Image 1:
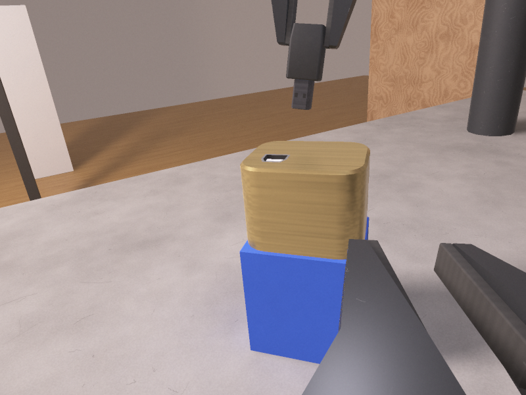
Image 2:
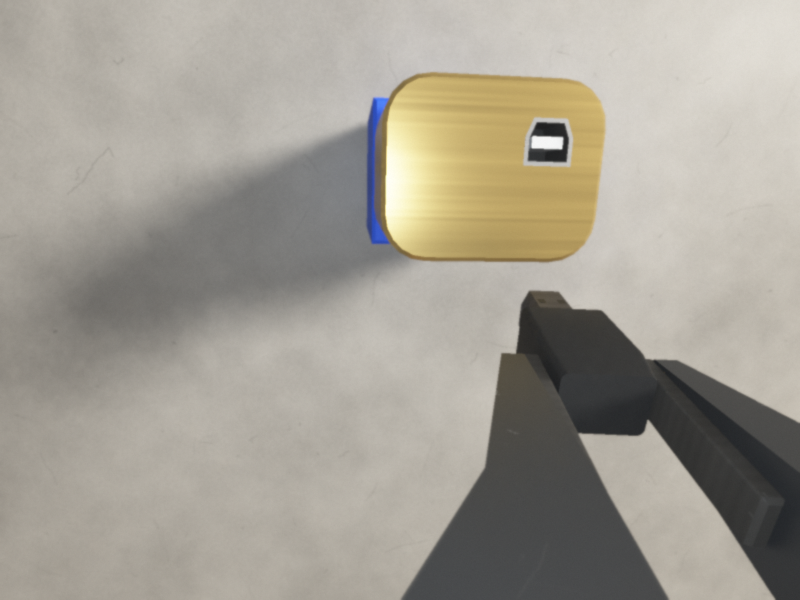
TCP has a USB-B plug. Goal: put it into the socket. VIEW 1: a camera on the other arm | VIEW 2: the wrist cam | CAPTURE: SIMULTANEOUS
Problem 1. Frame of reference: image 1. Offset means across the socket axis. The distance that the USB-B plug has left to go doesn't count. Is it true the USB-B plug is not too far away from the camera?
No

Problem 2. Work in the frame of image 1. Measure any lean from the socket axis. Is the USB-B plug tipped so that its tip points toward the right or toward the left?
Its tip points toward the left.

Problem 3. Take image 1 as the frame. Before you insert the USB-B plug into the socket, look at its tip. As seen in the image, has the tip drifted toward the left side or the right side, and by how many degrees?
The left side, 9 degrees

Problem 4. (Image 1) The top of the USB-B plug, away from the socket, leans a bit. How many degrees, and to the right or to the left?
9° to the right

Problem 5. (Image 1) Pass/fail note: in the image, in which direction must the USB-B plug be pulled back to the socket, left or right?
Left

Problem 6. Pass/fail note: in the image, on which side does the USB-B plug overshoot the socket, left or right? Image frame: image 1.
Right

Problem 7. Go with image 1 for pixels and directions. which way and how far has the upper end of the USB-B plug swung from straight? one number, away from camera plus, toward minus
+6°
